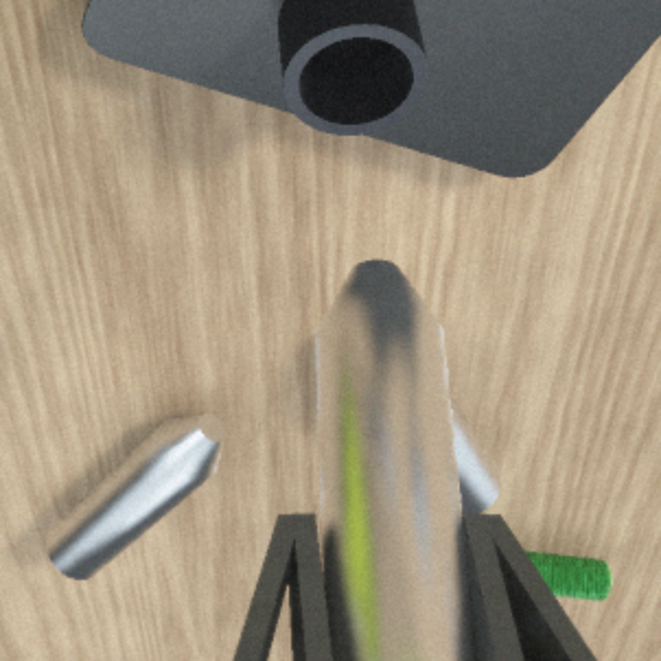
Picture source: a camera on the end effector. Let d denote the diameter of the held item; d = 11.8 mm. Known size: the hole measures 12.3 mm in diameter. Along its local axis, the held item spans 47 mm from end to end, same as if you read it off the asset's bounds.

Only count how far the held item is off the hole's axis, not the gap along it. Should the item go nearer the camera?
Yes
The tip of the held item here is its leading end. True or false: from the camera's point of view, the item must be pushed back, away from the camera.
False
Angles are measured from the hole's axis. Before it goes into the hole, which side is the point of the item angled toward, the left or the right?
It's angled toward the right.
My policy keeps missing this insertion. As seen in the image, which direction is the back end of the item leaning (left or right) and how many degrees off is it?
Left, 4 degrees
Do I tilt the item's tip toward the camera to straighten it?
No.
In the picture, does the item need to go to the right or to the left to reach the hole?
It needs to go to the right.
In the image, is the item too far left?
Yes
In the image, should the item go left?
No
